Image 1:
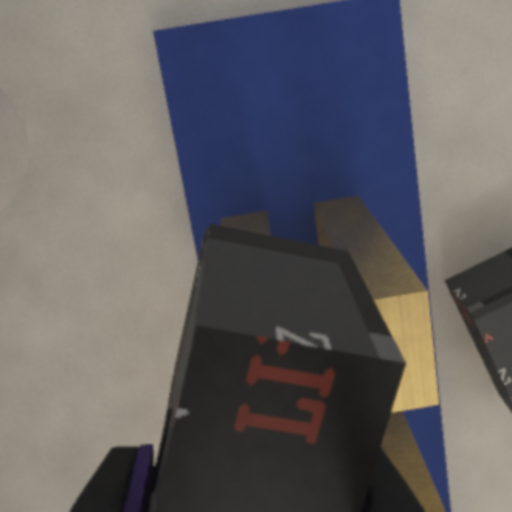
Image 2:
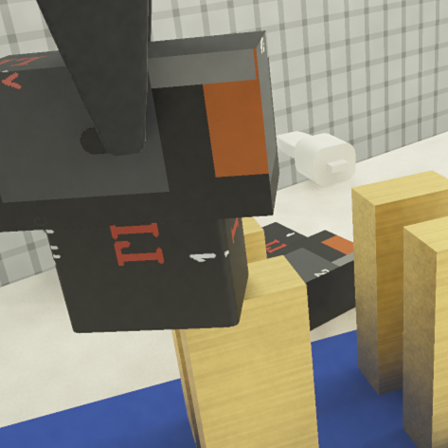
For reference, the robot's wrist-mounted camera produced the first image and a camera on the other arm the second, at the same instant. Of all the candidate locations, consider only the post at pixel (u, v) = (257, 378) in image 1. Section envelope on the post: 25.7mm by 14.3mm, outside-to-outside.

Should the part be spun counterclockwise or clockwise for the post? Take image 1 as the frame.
Counterclockwise

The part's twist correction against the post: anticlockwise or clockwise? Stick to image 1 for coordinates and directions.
The twist correction is anticlockwise.

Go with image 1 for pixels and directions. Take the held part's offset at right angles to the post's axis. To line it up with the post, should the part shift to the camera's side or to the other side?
the other side

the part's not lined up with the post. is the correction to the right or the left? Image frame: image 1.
to the right

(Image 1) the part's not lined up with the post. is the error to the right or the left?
to the left

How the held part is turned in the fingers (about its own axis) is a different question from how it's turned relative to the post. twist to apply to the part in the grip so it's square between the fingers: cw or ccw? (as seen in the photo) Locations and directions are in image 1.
ccw

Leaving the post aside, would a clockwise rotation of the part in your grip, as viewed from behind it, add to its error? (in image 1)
Yes

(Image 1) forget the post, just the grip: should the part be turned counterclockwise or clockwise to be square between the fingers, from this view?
counterclockwise
